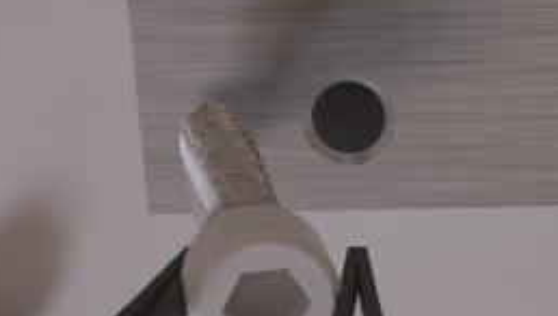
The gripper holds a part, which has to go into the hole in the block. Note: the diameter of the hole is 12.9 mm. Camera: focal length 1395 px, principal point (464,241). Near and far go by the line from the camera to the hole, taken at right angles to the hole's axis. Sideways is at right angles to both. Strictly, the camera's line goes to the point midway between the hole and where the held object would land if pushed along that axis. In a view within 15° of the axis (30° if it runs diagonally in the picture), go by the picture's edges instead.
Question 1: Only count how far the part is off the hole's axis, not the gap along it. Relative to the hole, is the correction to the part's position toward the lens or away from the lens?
Toward the lens
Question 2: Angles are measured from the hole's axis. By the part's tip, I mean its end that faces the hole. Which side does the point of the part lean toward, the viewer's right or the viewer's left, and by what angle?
The viewer's left, 13°
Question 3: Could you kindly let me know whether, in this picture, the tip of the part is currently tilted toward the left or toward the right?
The tip is tilted toward the left.
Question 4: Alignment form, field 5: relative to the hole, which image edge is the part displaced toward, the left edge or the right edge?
Left edge
